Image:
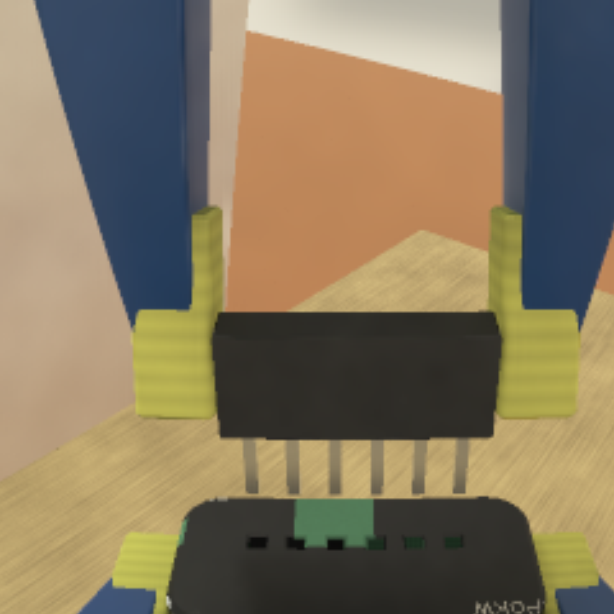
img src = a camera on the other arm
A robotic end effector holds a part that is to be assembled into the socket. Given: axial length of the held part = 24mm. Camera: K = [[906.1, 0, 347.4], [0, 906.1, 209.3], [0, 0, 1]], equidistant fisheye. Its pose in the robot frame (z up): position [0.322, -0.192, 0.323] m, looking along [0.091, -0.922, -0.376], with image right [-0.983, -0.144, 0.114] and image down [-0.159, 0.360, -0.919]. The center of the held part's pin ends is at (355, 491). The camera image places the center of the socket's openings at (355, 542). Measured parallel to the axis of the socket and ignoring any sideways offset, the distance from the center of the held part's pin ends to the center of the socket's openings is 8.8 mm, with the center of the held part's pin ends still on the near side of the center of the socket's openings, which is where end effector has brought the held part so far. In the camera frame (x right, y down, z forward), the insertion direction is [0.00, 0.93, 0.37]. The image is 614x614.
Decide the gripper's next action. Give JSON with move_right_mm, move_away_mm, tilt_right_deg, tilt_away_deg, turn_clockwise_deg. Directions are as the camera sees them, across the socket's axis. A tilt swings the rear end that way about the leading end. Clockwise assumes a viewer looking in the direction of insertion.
{"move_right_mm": 0.0, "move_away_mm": 0.0, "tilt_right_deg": 0, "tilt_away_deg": 0, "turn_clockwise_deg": 0}
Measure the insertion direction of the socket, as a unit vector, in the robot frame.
[-0.11, -0.01, -0.99]
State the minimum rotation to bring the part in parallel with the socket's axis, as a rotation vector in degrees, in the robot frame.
[0, 0, 0]
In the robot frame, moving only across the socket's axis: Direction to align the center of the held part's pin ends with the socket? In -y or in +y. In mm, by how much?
0 mm
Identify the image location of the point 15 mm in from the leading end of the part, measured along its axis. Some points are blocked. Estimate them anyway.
(356, 390)
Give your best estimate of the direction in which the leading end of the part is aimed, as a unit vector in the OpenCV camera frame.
[0.00, 0.93, 0.37]
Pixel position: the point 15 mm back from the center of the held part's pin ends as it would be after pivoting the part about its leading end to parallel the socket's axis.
(356, 390)
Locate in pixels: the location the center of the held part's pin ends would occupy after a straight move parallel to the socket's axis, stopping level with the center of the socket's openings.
(355, 542)
